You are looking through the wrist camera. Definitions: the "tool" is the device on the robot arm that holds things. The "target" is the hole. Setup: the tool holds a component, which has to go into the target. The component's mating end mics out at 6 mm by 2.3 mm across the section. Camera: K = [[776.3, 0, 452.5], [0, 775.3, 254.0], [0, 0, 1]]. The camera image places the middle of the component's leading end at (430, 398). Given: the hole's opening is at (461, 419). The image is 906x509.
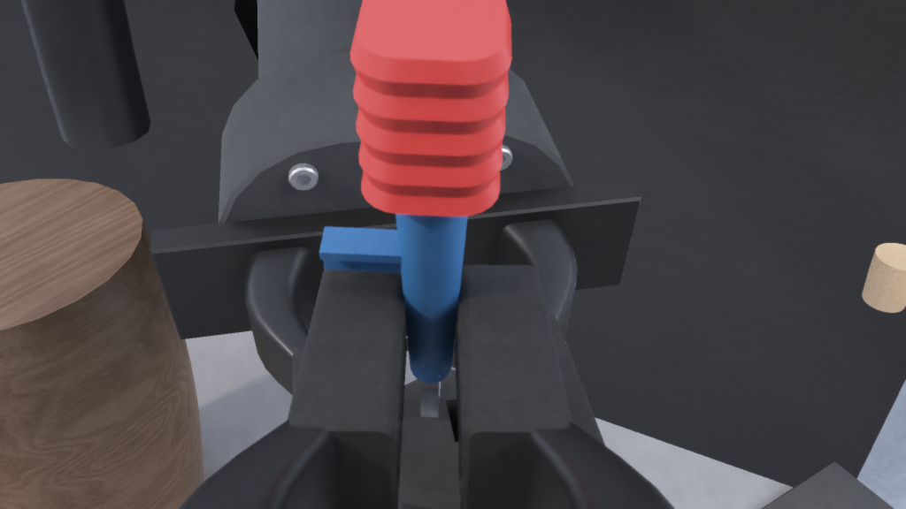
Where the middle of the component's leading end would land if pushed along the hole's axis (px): (430, 406)
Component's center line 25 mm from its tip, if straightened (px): (430, 264)
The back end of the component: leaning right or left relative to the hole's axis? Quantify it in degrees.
0°
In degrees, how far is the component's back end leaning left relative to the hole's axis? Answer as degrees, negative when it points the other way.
0
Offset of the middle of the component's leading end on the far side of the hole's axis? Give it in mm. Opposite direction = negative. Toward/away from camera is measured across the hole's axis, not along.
2
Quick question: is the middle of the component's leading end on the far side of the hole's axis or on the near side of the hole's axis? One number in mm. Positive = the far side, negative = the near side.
2
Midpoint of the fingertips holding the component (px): (431, 310)
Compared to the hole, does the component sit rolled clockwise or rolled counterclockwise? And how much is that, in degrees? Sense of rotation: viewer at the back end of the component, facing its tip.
13° clockwise
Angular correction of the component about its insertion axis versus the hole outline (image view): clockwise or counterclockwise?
counterclockwise
